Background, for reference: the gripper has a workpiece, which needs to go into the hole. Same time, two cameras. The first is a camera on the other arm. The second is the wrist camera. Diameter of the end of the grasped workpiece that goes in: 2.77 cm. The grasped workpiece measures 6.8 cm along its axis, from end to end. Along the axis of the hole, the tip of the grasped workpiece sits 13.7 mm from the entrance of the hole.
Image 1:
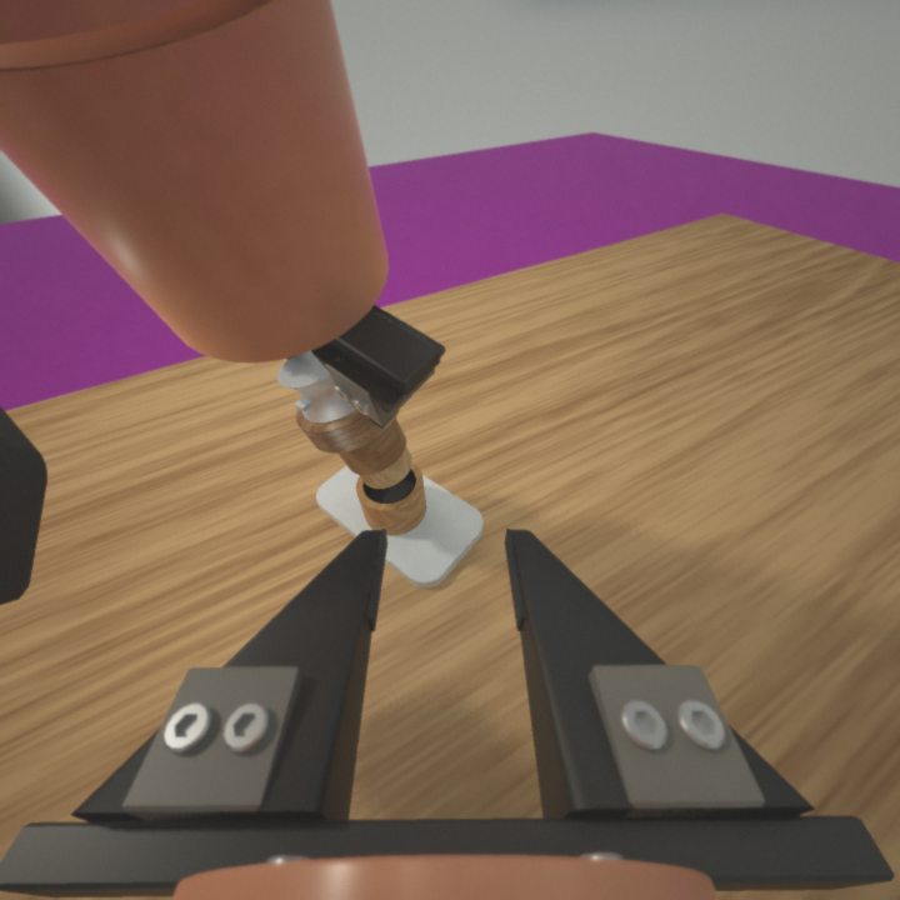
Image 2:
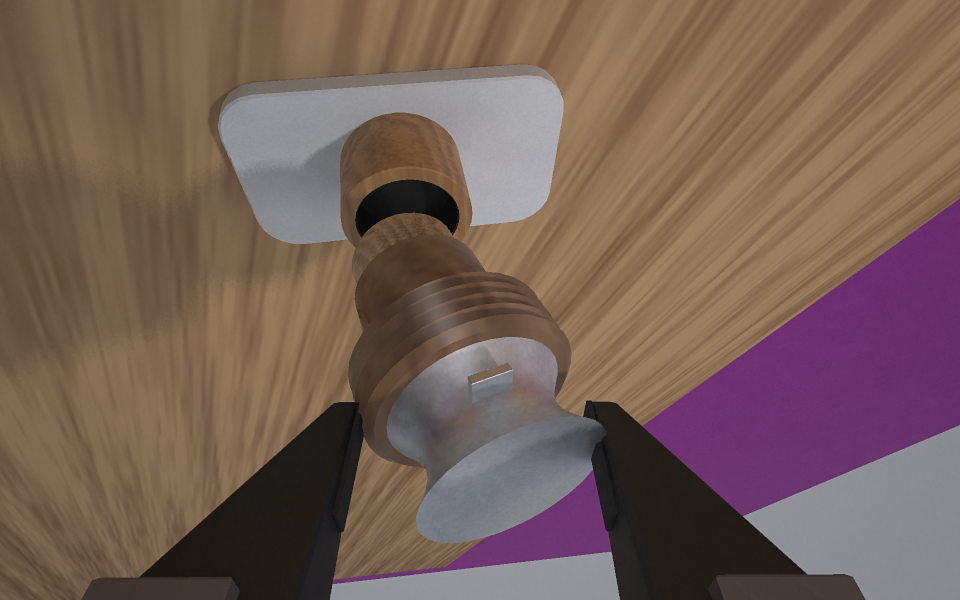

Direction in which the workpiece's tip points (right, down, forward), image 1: [0.30, 0.67, 0.68]
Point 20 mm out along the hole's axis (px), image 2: (415, 274)
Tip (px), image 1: (388, 468)
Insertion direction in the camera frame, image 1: [0.03, 0.69, 0.72]
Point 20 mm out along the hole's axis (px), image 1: (383, 457)
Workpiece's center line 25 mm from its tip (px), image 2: (434, 318)
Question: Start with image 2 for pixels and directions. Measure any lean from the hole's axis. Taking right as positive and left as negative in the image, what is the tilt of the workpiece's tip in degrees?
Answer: -13°
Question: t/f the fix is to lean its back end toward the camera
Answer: false
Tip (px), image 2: (403, 256)
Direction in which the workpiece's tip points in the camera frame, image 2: [-0.39, -0.63, 0.67]
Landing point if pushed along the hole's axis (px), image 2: (399, 220)
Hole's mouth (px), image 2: (408, 221)
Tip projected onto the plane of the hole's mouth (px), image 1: (391, 485)
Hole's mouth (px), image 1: (389, 482)
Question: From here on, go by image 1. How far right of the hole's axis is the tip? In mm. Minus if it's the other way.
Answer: 1
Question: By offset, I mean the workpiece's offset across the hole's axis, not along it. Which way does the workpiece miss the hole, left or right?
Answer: right
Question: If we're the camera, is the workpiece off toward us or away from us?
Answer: toward us
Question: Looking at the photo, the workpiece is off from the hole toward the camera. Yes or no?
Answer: Yes
